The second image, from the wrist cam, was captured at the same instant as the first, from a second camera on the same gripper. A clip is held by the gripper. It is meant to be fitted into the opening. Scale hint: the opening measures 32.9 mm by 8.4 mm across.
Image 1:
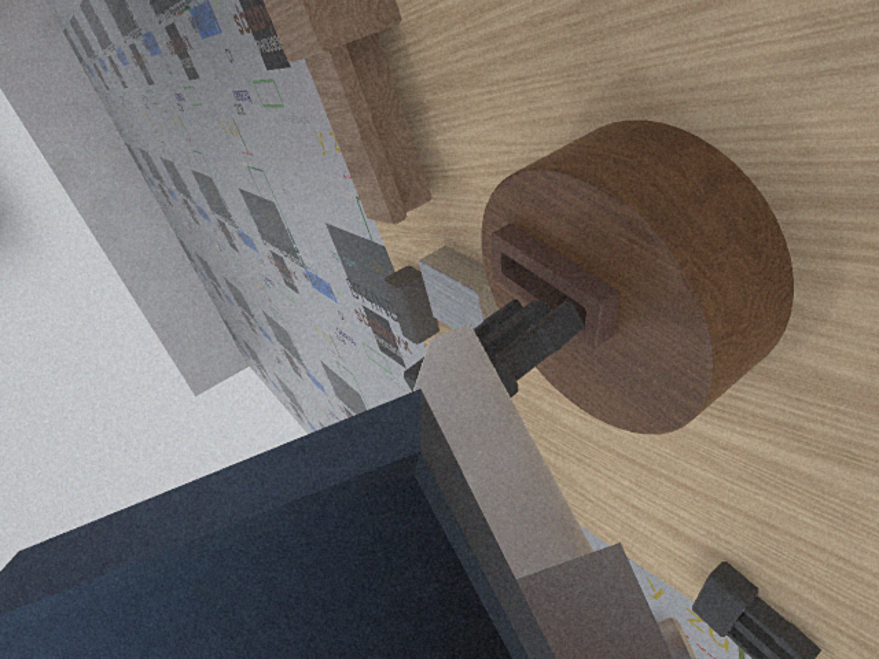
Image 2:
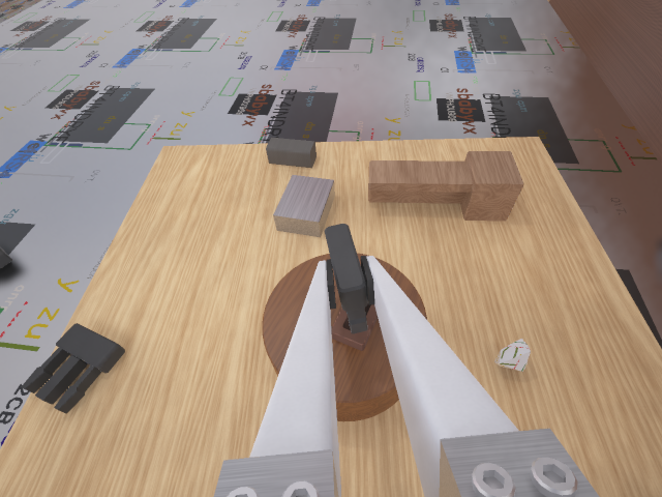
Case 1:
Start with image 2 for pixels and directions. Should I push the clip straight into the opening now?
Not yet. Swing the clip's tail end 5.9 degrees right and 2.5 degrees toward the camera, pivoting on its leading end. Turn it 35.1 degrees clockwise, as seen from its tail end. Move the clip 4.8 mm right and 3.8 mm away from the camera. Then push it straight in.
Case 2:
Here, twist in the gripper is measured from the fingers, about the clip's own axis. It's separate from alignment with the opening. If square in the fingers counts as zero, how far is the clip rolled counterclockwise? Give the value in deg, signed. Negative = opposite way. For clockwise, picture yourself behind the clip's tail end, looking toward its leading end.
5.8
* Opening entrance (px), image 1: (540, 289)
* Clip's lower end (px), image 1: (546, 312)
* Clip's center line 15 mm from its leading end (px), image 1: (505, 343)
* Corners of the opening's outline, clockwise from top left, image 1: (500, 250), (586, 308), (584, 331), (501, 273)
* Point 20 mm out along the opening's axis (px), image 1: (485, 324)
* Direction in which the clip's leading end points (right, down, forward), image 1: [0.78, -0.56, 0.28]
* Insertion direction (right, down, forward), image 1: [0.79, -0.49, 0.37]
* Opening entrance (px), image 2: (362, 302)
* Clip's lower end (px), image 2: (353, 306)
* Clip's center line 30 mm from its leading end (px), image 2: (345, 268)
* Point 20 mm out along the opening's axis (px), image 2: (363, 280)
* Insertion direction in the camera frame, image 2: [0.05, 0.63, 0.77]
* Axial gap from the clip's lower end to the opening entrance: 2.9 mm
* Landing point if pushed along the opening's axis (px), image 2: (353, 309)
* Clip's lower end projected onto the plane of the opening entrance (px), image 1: (553, 307)
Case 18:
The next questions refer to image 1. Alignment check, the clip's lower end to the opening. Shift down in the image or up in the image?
Up
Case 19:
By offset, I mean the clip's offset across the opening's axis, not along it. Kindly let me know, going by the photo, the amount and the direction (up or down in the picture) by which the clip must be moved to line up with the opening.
Up, 6.1 mm
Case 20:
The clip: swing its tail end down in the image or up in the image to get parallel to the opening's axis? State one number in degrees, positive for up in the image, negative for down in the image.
3.6
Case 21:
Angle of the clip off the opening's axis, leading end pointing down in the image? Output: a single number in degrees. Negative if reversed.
-3.6
